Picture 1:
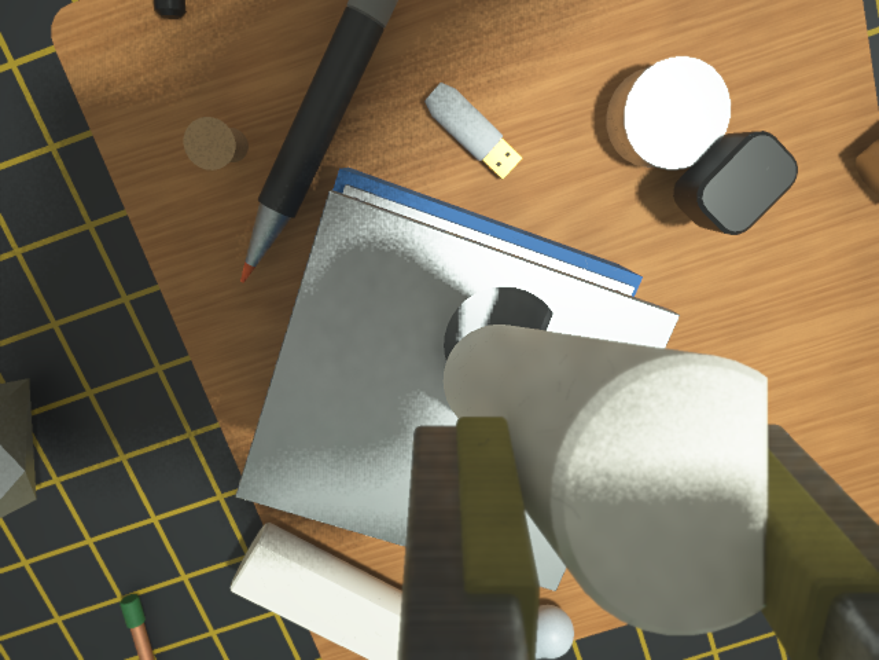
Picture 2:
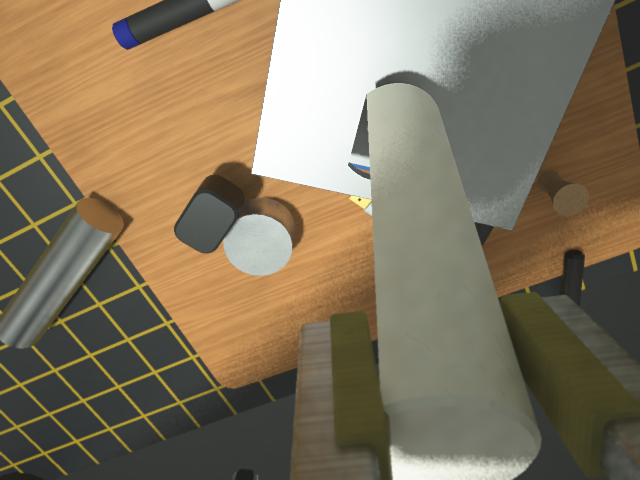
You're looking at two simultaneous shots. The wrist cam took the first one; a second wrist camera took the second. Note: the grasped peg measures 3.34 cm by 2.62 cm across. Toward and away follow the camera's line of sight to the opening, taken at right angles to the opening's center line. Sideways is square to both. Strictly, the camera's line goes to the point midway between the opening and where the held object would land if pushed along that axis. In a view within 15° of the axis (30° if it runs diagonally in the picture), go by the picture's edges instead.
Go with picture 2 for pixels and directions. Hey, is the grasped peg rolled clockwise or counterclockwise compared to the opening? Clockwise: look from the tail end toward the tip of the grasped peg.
counterclockwise
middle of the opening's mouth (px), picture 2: [384, 137]
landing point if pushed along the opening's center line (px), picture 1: [493, 366]
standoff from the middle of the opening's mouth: 12.5 mm
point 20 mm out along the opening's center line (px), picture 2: [390, 151]
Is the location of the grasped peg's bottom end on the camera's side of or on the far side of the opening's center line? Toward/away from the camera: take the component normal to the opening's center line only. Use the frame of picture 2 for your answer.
camera's side
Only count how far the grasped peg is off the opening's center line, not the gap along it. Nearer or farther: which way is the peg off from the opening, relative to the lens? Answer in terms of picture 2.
Nearer
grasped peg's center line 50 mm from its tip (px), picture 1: [537, 403]
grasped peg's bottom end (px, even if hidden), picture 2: [394, 125]
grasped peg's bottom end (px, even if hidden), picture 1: [497, 379]
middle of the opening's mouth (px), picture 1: [502, 344]
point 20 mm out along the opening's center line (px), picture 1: [511, 363]
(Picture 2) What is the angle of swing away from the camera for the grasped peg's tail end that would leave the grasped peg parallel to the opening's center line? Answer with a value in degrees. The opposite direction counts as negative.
-10.4
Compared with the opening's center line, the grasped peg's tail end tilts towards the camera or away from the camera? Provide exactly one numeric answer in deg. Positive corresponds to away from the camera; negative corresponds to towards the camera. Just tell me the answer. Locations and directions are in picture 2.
10.4
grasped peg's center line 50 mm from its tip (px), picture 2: [405, 202]
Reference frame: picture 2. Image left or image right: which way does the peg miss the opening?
Image right
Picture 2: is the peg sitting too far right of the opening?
yes
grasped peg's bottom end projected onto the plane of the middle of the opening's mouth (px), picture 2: [391, 118]
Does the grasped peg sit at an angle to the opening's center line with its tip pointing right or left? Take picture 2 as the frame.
right
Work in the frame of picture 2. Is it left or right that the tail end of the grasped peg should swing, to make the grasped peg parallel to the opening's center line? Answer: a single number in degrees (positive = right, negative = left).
7.5
